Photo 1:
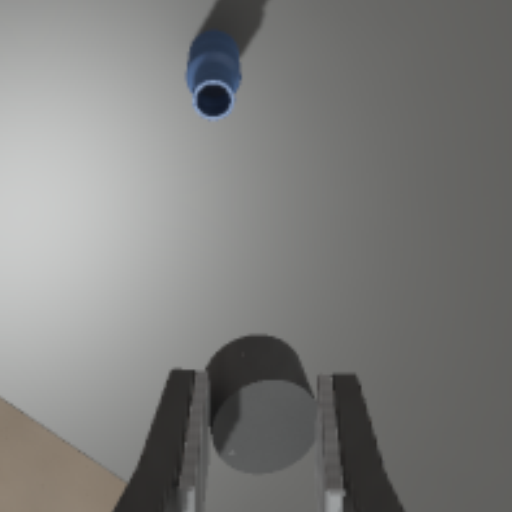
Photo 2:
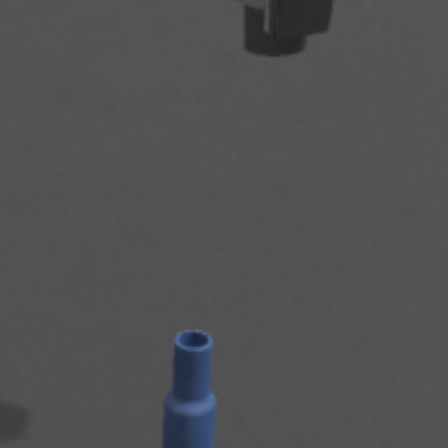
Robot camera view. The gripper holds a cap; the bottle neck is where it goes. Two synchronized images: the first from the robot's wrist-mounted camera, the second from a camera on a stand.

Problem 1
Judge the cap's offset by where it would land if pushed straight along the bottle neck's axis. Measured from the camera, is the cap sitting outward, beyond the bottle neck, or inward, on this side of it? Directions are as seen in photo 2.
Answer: Outward
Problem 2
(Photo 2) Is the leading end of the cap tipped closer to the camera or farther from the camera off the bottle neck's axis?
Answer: closer
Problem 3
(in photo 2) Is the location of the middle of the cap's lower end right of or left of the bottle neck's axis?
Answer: right
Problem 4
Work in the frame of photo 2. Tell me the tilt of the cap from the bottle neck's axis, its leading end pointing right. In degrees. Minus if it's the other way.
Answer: +3
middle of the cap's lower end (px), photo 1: (252, 378)
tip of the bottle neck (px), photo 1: (213, 100)
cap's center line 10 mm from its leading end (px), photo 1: (262, 413)
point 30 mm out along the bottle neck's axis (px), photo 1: (212, 136)
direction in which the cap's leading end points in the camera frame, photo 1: [-0.18, -0.27, 0.94]
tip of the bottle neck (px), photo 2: (193, 339)
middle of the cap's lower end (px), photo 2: (275, 47)
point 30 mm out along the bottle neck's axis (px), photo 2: (197, 256)
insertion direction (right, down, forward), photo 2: [0.03, 0.81, 0.59]
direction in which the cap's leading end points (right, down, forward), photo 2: [0.07, 0.87, 0.49]
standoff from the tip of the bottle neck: 91 mm
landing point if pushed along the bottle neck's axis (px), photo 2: (254, 313)
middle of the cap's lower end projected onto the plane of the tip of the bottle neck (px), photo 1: (239, 183)
